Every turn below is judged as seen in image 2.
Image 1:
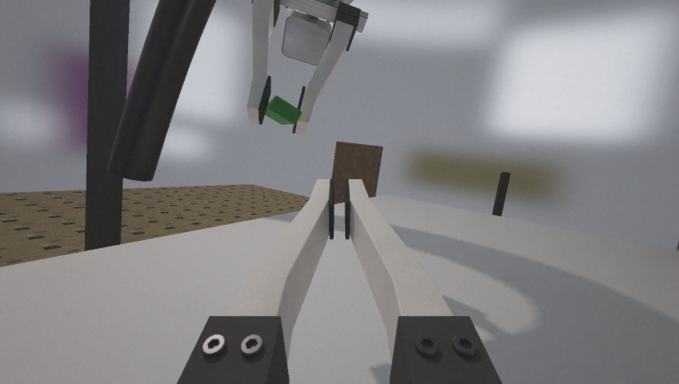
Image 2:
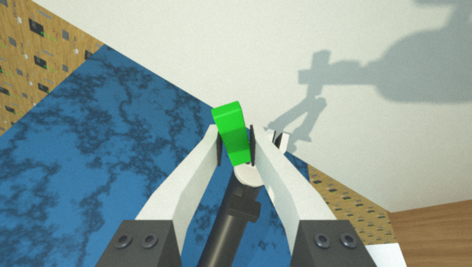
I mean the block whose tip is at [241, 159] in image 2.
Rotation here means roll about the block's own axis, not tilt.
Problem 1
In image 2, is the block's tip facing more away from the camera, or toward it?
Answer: away

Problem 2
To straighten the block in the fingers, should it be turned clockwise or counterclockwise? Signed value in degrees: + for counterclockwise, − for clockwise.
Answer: -16
